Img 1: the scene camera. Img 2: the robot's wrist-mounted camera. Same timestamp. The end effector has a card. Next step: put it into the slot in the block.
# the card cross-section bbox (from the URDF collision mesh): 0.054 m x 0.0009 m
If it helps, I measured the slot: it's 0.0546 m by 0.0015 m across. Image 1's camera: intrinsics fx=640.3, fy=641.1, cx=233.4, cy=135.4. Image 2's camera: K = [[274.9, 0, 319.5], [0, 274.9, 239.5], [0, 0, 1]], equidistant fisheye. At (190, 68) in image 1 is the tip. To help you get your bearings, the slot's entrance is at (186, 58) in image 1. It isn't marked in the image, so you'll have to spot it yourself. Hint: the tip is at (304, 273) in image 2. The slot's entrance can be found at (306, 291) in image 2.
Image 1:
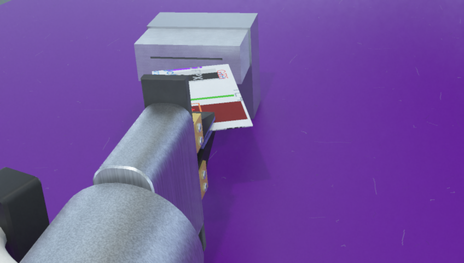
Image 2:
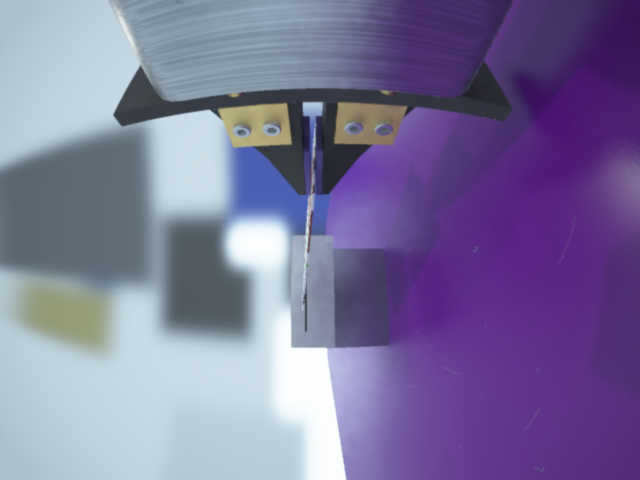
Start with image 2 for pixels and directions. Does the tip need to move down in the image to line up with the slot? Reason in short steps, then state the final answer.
Tip at (304, 273), slot at (306, 291)
Gap along the axis ≈ 19.4 mm
Pushed straight in, it lands at (305, 279)
Its miss has a component of 11.9 px up in the image
Scale that way ≈ 1.44 px/mm
Offset = 11.9 / 1.44 = 8.3 mm
Final answer: Yes
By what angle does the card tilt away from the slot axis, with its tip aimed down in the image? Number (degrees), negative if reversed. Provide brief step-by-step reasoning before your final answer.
Tip at (304, 273)
50 mm back along its center line: (309, 214)
If it were straight, that would be at (299, 248)
The difference has a component of 36.0 px up in the image
At about 2.02 px/mm, that's 36.0 / 2.02 = 17.8 mm
Its rear end leans asin(17.8 / 50) = 21° that way, so its tip points down in the image
Final answer: +21
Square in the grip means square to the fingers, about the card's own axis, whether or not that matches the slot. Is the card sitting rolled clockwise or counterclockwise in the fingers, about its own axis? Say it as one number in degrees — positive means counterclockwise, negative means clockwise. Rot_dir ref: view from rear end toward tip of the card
-2
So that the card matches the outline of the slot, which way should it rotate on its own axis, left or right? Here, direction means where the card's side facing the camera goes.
Right
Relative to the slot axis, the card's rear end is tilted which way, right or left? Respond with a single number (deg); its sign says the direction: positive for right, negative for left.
+4
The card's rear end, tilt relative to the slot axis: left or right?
Right
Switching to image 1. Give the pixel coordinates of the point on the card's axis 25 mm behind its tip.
(194, 84)
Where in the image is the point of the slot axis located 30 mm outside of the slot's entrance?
(175, 74)
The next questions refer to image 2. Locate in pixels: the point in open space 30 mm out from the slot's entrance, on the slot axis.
(304, 283)
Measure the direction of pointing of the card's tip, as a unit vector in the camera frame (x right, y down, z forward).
[-0.09, 0.65, 0.76]
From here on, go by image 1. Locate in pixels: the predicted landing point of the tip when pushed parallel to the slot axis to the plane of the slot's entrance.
(196, 58)
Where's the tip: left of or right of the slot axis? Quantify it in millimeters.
8.2 mm right
